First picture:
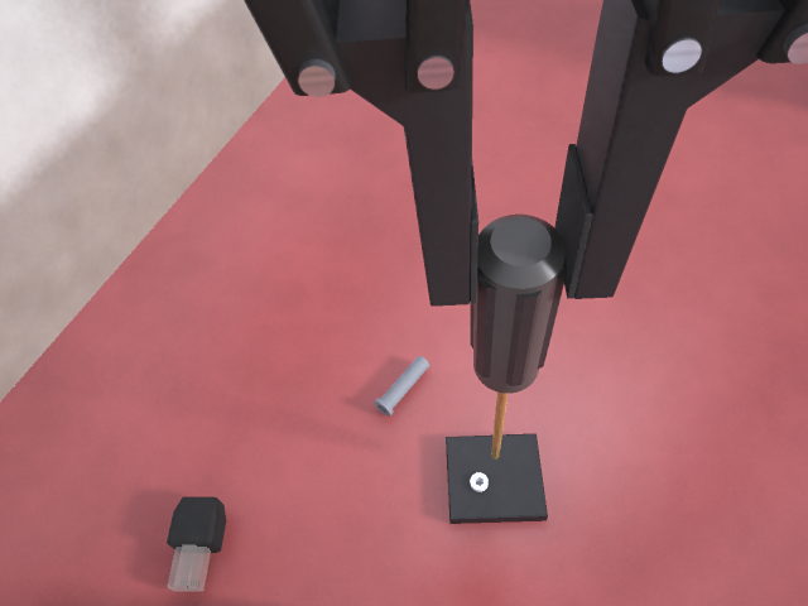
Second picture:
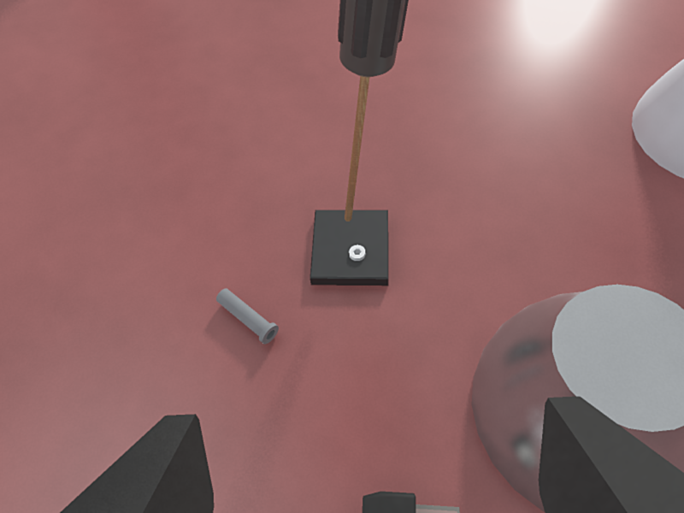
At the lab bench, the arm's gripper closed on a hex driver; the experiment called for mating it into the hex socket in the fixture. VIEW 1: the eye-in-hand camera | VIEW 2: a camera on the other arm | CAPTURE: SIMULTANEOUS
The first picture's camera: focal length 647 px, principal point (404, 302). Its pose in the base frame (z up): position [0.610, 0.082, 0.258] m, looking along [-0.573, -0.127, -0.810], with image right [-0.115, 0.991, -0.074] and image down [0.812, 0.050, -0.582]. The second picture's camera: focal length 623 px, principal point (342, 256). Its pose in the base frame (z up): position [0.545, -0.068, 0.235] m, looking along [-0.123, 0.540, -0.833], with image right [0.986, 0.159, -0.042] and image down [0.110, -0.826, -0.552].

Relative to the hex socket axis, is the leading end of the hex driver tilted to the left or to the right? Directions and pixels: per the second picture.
Left
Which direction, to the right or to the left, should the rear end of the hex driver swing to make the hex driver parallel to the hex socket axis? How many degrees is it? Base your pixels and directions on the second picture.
6° left
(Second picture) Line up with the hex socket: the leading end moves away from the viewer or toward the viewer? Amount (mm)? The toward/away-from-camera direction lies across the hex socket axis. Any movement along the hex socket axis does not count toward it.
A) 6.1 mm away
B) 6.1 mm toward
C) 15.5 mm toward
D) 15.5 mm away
B
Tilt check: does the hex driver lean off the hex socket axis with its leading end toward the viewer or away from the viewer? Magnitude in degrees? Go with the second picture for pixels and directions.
1° away
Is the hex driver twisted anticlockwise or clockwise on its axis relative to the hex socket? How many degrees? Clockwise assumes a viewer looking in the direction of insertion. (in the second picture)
Hard to tell from this view: somewhere between 16° clockwise and 22° anticlockwise. I'd look again from closer, or from another side.
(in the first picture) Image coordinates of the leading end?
(495, 455)
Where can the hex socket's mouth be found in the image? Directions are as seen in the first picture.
(479, 481)
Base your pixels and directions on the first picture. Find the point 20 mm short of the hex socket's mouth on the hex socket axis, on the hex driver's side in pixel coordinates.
(480, 461)
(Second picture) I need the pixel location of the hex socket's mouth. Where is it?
(357, 251)
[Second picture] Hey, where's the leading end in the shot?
(347, 219)
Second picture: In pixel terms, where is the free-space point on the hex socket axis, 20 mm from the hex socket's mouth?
(356, 224)
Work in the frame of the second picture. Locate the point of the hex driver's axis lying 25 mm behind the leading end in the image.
(352, 181)
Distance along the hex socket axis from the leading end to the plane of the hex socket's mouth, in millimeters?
16.0 mm
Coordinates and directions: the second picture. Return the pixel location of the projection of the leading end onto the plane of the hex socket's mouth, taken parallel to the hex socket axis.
(349, 240)
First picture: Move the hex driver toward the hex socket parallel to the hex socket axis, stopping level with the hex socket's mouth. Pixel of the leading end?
(493, 471)
